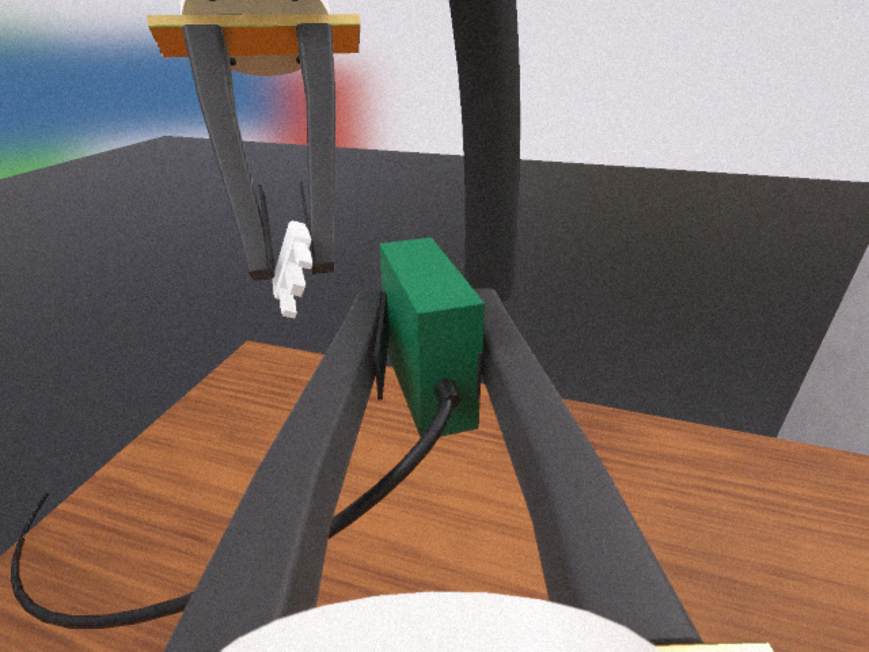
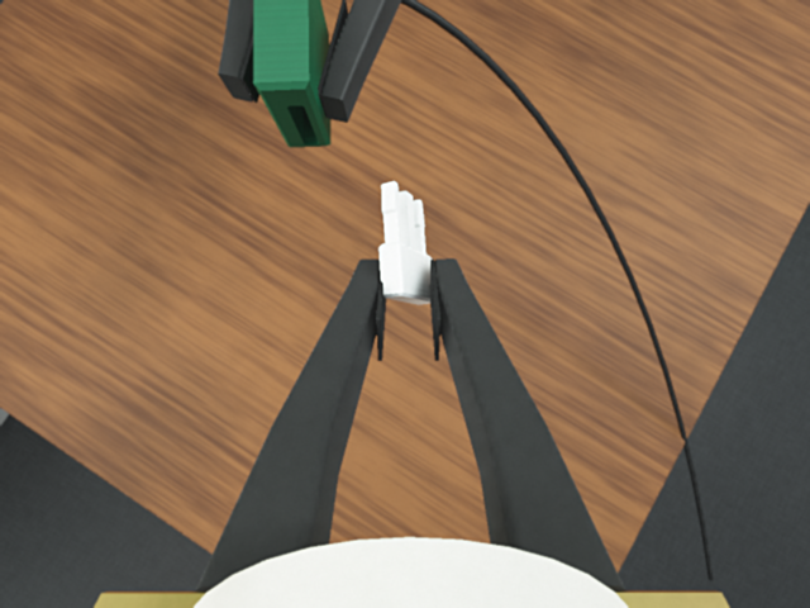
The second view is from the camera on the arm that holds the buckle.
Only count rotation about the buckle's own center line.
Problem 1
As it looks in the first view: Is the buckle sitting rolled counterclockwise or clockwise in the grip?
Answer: Clockwise
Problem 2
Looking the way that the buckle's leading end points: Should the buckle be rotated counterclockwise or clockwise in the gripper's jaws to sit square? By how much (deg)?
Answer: Clockwise, 24 deg
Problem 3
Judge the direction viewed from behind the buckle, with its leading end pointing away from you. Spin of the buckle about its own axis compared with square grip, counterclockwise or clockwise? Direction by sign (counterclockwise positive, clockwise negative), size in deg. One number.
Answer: 24
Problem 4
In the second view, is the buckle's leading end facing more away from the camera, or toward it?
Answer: Away
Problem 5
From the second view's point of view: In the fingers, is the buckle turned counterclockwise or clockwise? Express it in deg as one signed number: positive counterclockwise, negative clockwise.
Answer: 24
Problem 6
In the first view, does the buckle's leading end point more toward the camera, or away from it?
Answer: Toward
